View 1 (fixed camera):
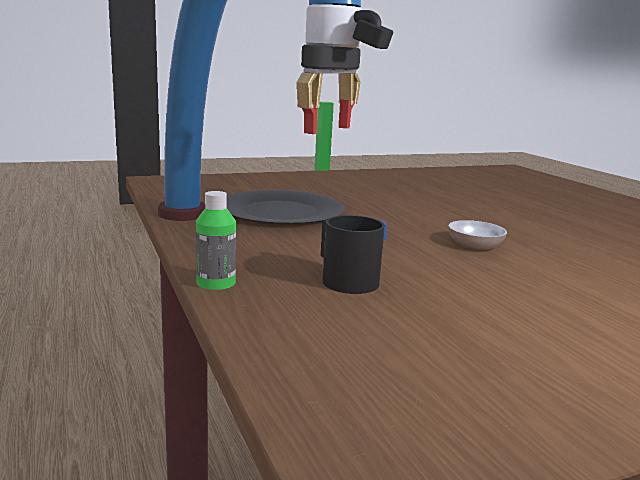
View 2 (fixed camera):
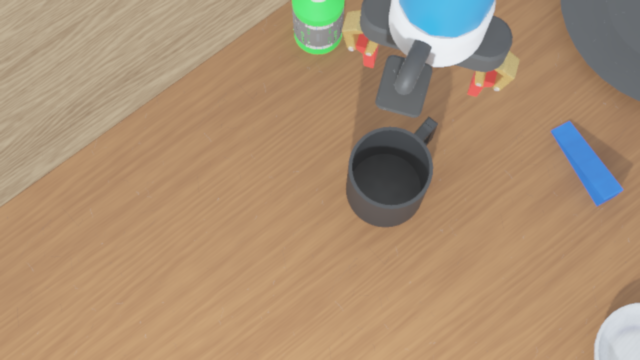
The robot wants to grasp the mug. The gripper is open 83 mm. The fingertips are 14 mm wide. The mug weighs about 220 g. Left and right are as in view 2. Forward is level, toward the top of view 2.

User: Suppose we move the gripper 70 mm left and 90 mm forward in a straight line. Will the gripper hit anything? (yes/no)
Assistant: no
